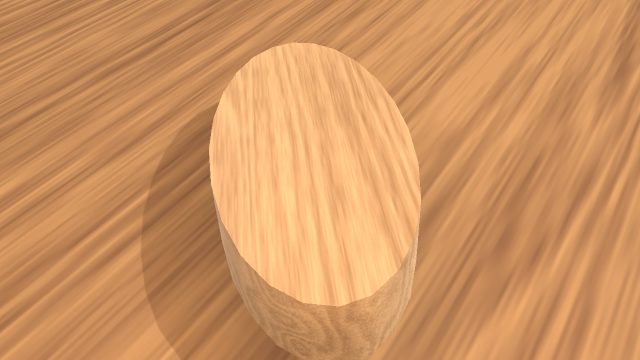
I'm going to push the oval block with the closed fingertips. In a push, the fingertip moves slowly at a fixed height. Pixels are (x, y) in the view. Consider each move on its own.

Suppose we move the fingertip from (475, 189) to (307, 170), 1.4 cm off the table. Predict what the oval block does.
It slides along with almost no turn.

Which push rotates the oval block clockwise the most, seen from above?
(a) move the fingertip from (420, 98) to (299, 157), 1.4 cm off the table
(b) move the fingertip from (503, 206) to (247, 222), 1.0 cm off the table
(b)
